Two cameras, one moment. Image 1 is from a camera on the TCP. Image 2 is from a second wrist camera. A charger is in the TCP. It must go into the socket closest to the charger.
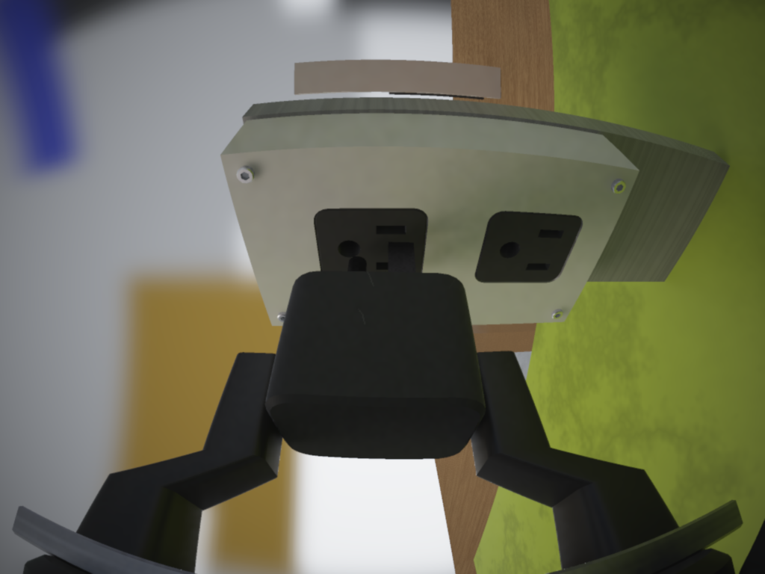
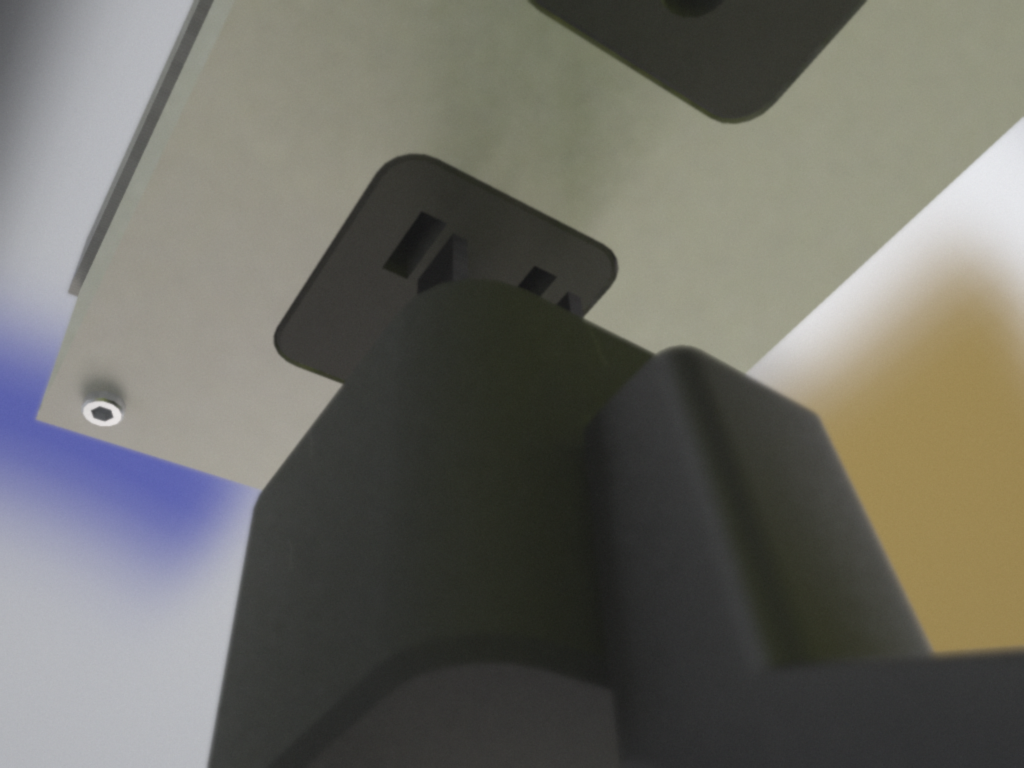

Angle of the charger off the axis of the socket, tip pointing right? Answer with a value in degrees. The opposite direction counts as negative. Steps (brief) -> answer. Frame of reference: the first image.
Tip at (380, 262)
30 mm back along its center line: (377, 358)
If it were straight, that would be at (381, 361)
The difference has a component of 4.7 px left
At about 4.83 px/mm, that's 4.7 / 4.83 = 1.0 mm
Its back end leans asin(1.0 / 30) = 2° that way, so its tip points right
=> 2

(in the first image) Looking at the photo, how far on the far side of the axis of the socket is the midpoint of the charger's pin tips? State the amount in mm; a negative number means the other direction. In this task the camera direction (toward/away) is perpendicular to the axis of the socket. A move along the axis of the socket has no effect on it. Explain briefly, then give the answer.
The first image: tip at (380, 262), socket at (371, 248)
The second image: tip at (471, 321), socket at (443, 307)
Let g be the gap along the axis, d the offset away from the first image's camera, and s the offset to the right in the first image
s ≈ 2.3 mm
In the first image it looks 3.5 mm out along the axis: 0.66 g + 0.75 d - 0.01 s = 3.5
In the second image it looks 2.6 mm across the axis (right is positive): 0.83 d + 0.56 s = 2.6
Solving: g = 3.5 mm, d = 1.6 mm
=> 1.6

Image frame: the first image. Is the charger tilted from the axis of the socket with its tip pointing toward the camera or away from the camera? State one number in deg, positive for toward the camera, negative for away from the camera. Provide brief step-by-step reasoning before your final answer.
If it were straight, the charger would be seen about 43° from end-on
It's seen about 41° from end-on
Its back end leans 43 - 41 = 2° toward the camera, so its tip points away from the camera
=> -2
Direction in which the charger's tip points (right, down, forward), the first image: [0.02, -0.71, 0.71]
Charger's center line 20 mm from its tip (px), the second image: (474, 481)
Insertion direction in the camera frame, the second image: [-0.09, -0.70, 0.71]
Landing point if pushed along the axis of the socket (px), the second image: (468, 297)
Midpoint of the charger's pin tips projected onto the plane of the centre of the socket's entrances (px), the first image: (380, 253)

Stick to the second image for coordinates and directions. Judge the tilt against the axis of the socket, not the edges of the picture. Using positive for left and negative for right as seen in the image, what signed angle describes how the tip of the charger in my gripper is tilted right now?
-3°
